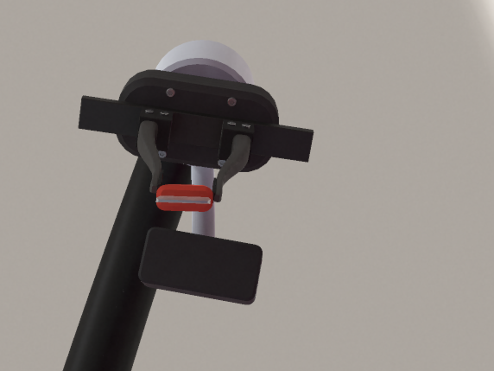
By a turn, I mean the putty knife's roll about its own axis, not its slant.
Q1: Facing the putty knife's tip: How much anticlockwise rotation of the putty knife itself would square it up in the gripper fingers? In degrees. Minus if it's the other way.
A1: -6
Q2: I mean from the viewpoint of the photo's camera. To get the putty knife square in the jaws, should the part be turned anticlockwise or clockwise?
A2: clockwise
